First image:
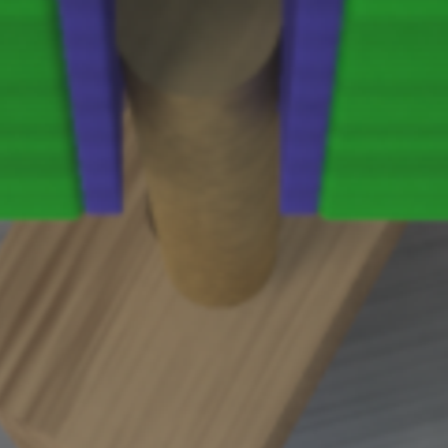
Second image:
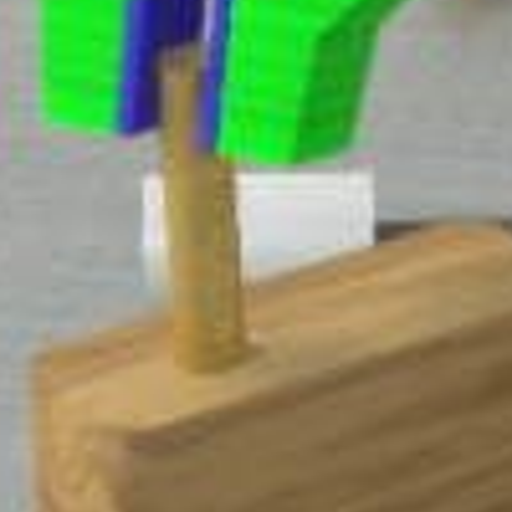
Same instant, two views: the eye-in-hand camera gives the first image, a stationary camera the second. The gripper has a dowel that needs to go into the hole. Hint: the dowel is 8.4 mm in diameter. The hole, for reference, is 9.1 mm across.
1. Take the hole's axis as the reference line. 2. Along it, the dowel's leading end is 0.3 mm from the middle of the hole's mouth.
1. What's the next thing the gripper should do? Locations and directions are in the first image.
Swing the dowel's rear end 2° right, pivoting on its tip. Move the dowel 3.7 mm away from the camera. Then push it straight in.
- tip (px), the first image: [219, 250]
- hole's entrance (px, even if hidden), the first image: [215, 201]
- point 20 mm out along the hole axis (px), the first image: [218, 91]
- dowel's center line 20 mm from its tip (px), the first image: [209, 146]
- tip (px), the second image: [209, 359]
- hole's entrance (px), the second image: [221, 348]
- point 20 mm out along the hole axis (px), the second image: [217, 190]
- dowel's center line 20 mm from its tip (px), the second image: [200, 198]
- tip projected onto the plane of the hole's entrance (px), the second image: [209, 362]
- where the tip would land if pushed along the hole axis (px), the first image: [219, 252]

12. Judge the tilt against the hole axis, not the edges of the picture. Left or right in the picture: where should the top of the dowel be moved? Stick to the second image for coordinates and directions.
Right

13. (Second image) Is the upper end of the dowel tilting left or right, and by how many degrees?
Left, 2 degrees
